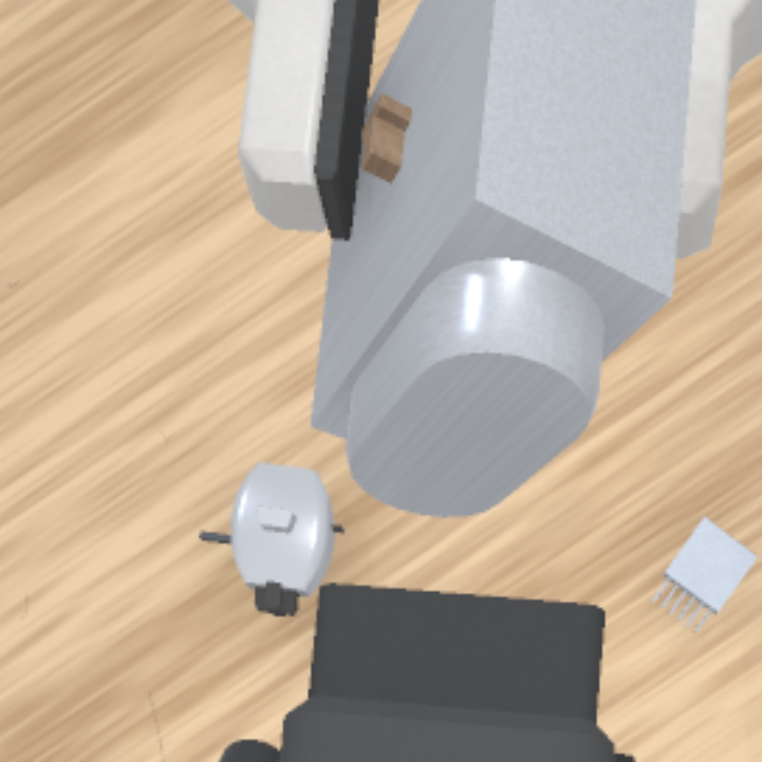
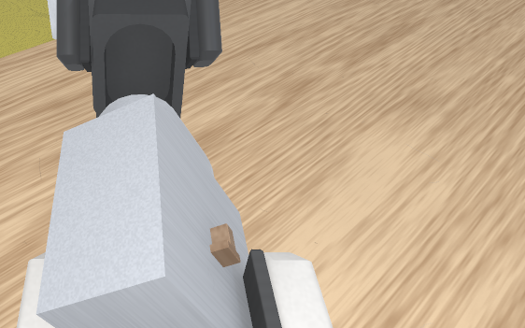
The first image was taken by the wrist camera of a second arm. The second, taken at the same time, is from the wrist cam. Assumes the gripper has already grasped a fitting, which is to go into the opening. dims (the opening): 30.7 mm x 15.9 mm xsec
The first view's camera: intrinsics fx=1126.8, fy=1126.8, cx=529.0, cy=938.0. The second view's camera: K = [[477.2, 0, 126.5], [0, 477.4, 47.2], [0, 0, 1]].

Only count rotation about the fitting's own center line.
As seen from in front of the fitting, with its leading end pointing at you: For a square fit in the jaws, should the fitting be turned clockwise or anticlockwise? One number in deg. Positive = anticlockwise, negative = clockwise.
30.2

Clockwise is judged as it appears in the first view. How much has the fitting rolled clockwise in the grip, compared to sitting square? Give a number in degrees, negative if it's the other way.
30.2

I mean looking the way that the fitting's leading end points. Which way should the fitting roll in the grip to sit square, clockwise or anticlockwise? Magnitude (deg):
30.2 degrees clockwise

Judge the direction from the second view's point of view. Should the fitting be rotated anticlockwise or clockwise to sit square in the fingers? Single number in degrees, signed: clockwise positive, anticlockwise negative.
30.2
